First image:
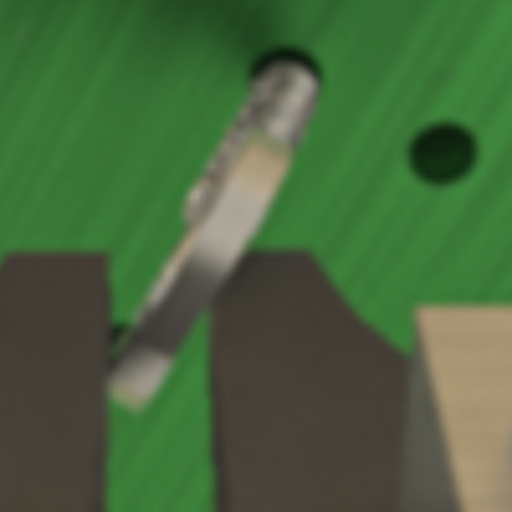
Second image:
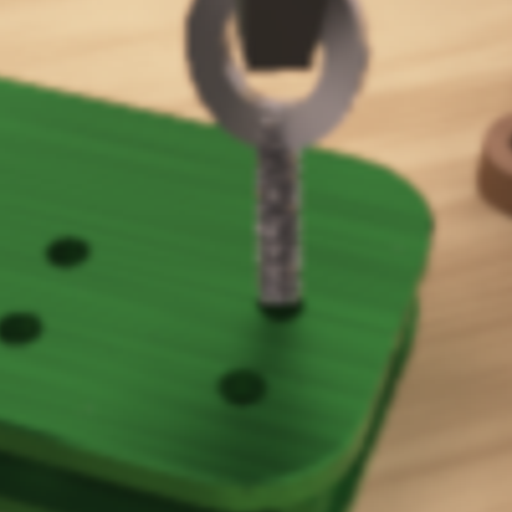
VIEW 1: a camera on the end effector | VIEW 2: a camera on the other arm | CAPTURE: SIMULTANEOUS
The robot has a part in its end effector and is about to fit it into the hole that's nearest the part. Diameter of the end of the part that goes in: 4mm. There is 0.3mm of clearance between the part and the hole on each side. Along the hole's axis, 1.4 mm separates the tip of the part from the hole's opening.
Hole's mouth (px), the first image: (285, 80)
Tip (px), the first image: (287, 93)
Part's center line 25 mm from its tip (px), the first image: (174, 304)
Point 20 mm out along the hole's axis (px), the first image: (309, 244)
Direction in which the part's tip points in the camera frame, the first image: [0.26, -0.47, 0.85]
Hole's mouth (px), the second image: (280, 304)
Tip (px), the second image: (279, 294)
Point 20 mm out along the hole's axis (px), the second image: (289, 115)
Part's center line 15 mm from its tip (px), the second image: (277, 130)
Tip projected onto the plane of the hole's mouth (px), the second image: (278, 305)
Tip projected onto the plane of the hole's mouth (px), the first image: (285, 83)
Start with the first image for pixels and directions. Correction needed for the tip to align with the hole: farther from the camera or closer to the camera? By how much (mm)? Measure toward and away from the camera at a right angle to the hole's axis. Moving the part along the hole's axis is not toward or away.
Closer, 0.2 mm
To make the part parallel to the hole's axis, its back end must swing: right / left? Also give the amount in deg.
Right, 16°
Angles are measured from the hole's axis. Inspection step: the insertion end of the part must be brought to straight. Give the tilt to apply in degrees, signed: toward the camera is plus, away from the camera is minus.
3°
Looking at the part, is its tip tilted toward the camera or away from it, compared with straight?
away
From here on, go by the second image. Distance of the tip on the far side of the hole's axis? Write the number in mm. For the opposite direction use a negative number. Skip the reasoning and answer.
-0.1
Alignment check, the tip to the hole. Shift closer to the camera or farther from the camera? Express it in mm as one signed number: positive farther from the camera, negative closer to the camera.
0.1
